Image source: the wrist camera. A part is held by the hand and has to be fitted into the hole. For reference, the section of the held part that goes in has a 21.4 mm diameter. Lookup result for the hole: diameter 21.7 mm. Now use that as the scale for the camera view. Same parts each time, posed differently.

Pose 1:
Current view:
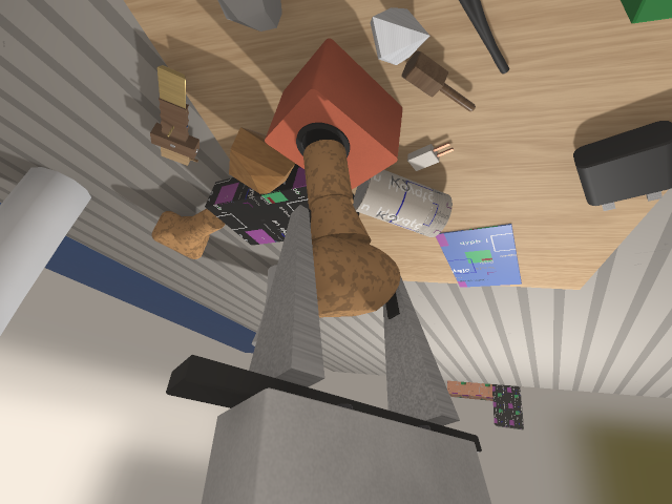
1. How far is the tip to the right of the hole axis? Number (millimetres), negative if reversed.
+1.5
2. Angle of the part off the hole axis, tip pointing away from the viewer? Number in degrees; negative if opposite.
-8
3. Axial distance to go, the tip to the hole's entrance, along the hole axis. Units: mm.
4.6 mm

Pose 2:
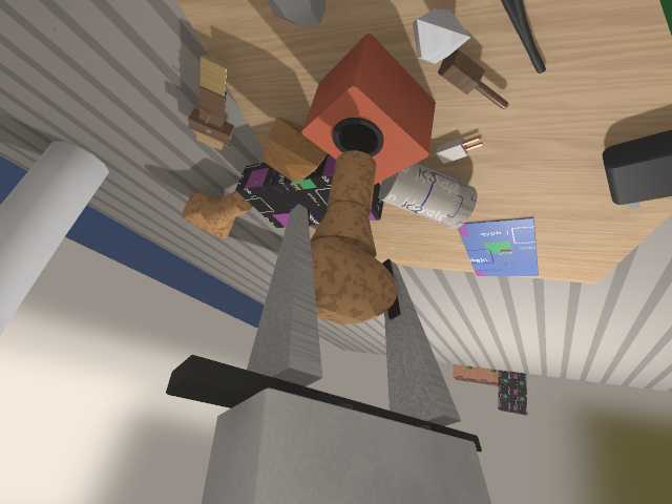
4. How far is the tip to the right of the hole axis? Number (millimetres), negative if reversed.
+2.4
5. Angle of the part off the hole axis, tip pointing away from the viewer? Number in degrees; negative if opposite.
-2
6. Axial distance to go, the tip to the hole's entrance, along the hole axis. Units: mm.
13.8 mm

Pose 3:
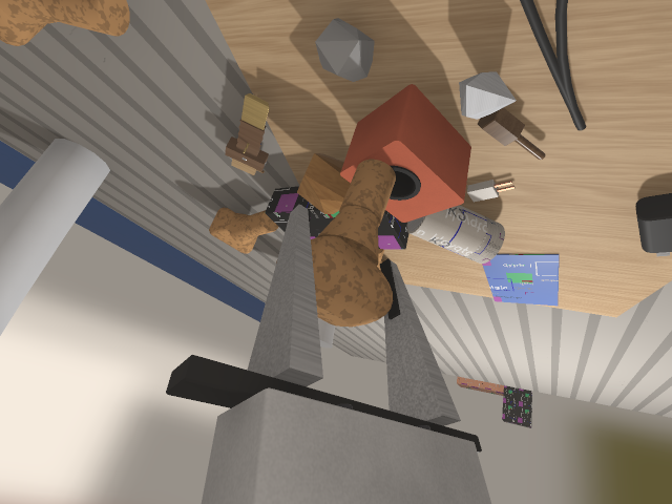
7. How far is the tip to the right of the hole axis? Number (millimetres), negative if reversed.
-11.0
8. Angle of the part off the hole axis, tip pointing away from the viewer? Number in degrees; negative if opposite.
0
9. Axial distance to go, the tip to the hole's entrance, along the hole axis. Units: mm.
0.9 mm

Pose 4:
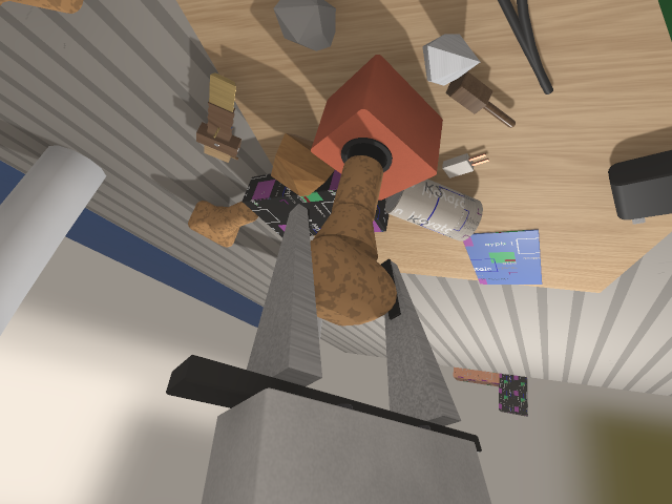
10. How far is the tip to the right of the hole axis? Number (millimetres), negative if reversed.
0.0
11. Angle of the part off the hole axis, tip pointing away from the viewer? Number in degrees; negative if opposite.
0
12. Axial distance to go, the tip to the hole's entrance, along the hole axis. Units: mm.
7.2 mm

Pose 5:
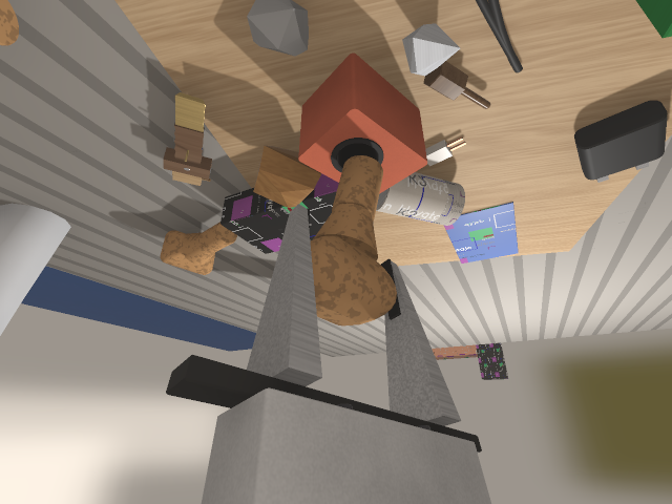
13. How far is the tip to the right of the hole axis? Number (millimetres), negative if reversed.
+3.2
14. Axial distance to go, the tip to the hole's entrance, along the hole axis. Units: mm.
5.0 mm

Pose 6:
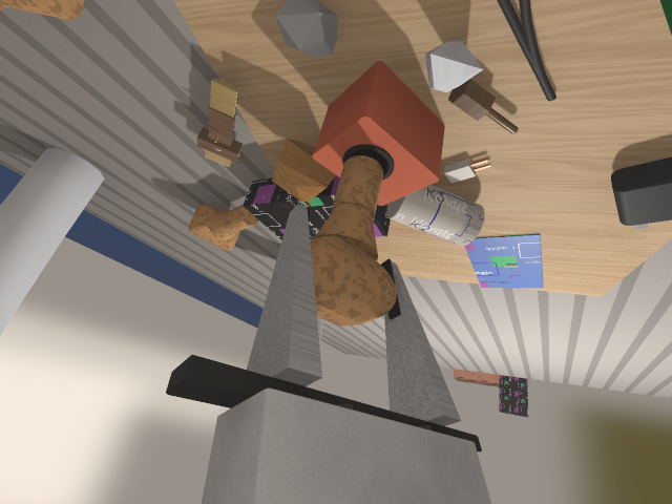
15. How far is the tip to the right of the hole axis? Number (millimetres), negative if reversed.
-1.8
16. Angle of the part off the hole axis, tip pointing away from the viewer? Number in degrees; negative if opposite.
0
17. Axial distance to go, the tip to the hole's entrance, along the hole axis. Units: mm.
3.8 mm
